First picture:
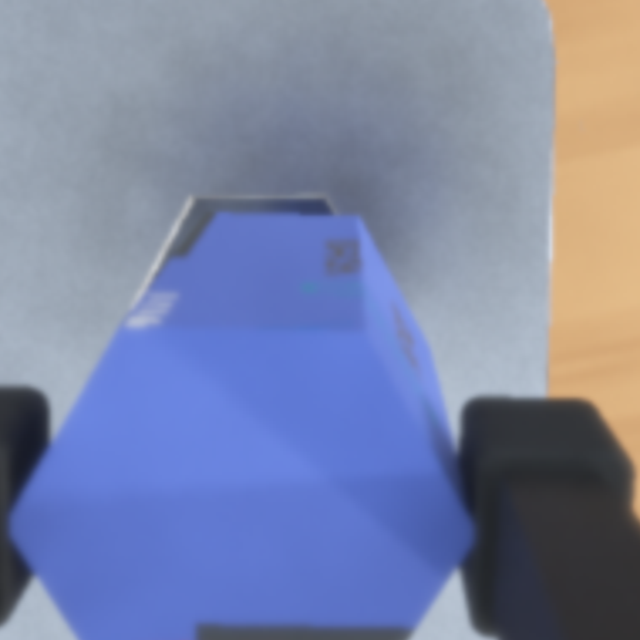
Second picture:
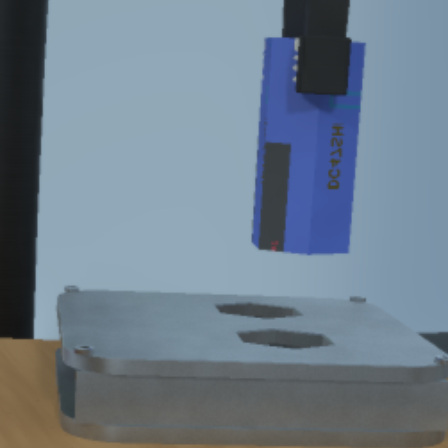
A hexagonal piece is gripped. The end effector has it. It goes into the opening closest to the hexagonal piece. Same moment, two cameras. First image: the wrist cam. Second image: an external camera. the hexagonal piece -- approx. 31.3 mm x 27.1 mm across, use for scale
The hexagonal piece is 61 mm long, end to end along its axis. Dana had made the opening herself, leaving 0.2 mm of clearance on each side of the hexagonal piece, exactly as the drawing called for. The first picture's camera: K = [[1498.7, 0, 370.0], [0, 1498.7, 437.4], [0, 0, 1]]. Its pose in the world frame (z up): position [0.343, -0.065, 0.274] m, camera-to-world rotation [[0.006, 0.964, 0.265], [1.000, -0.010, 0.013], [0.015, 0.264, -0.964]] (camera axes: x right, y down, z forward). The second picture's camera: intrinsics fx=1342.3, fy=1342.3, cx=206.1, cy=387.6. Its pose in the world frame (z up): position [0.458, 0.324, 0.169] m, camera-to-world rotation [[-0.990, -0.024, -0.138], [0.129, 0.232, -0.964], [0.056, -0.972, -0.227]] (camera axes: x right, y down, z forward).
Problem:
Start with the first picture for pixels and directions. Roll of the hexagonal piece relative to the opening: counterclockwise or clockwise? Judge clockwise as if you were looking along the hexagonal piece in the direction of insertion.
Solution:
clockwise

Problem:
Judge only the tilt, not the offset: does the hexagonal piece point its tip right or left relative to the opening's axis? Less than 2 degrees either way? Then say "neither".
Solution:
neither

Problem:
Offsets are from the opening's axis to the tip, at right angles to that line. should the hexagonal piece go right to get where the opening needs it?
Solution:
no

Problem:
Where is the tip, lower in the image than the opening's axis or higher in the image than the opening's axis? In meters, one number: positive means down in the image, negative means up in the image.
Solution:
-0.0018
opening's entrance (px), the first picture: (261, 311)
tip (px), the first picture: (281, 343)
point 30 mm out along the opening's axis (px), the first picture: (246, 363)
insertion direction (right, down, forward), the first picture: [-0.01, -0.26, 0.96]
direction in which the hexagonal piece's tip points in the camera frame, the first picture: [-0.01, -0.26, 0.96]
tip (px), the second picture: (299, 247)
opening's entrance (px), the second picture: (284, 338)
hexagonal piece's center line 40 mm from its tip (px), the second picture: (309, 112)
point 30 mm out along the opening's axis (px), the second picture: (291, 241)
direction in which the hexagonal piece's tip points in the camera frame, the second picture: [-0.06, 0.97, 0.23]
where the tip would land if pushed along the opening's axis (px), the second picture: (292, 340)
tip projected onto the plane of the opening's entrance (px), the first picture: (291, 296)
